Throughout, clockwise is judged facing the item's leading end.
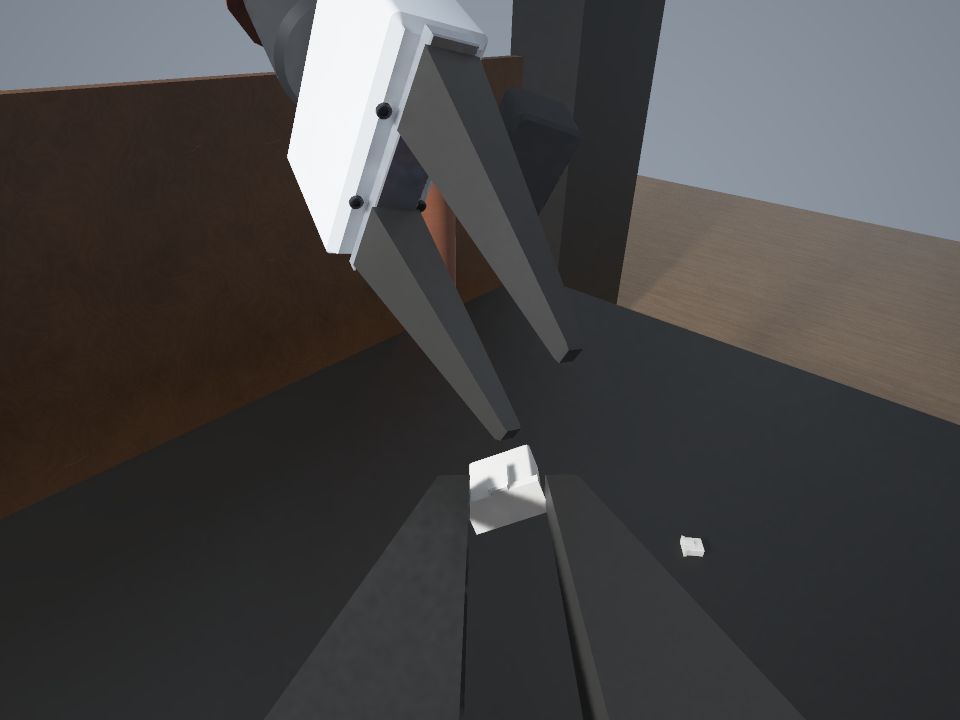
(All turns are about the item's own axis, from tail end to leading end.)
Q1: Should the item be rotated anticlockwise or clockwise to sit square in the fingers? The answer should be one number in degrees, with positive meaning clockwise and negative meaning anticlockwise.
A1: -21
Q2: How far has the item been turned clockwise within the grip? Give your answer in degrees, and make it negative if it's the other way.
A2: 21
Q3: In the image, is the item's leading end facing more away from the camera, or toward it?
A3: away
